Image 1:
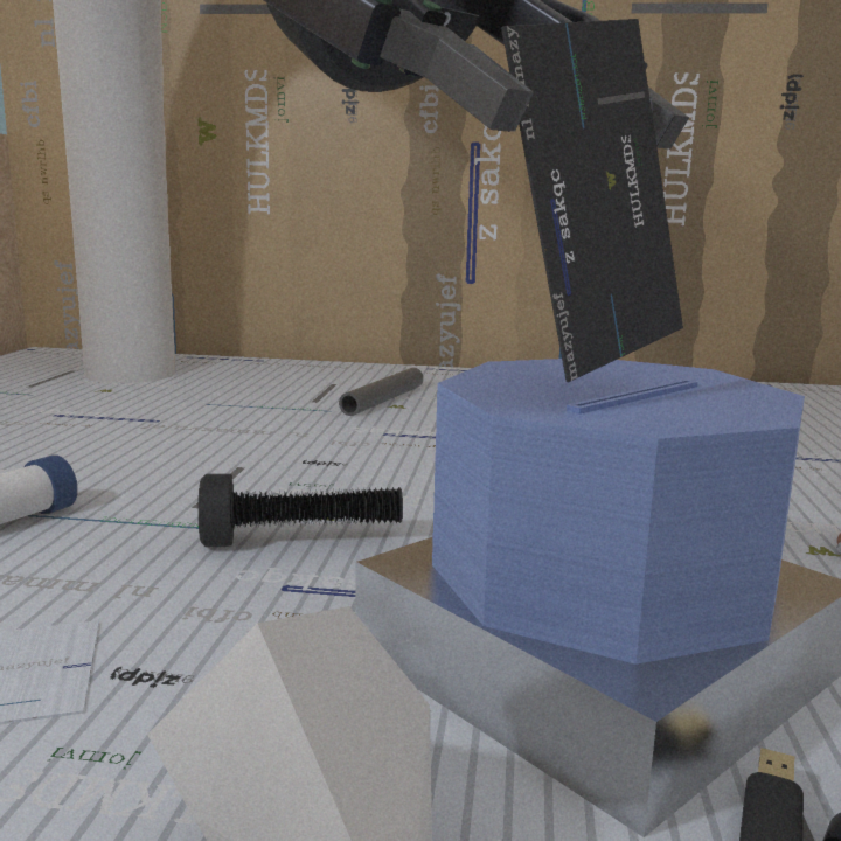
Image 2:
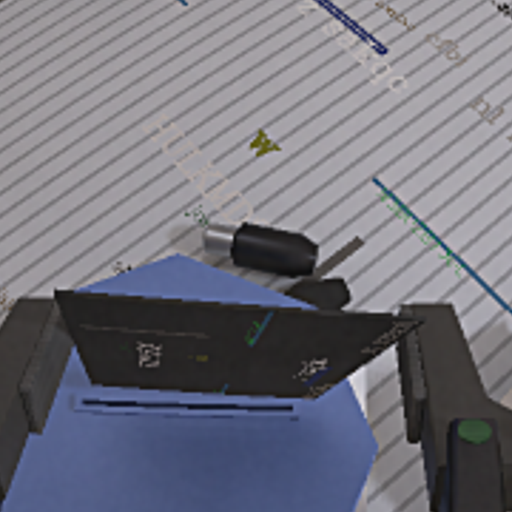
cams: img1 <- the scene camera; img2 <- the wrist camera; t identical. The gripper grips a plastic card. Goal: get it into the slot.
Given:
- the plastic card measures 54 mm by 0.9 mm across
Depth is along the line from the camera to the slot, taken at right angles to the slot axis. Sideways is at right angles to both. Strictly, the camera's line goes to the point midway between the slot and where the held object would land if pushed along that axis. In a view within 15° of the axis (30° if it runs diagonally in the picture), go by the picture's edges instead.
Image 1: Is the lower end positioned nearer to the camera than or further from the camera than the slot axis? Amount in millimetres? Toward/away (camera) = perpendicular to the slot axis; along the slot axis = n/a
nearer, 5.2 mm
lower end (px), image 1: (628,353)
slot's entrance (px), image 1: (637,392)
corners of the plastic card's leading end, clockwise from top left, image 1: (569,381), (678,329), (680,329), (572,381)
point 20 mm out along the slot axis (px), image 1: (643,322)
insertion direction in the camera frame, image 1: [-0.02, 0.97, 0.25]
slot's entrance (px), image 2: (185,406)
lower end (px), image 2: (204,391)
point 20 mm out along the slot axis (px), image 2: (174,381)
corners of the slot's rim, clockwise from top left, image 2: (84,399), (289,405), (289,410), (84,405)
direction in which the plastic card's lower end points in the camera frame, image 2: [-0.16, 0.33, 0.93]
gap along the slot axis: 11.8 mm
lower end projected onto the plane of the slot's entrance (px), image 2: (209,405)
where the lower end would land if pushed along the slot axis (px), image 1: (625,395)
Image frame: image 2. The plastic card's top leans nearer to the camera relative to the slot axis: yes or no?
yes
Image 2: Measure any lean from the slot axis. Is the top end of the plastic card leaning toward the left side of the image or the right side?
Right side
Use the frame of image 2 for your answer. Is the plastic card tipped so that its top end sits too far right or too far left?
right
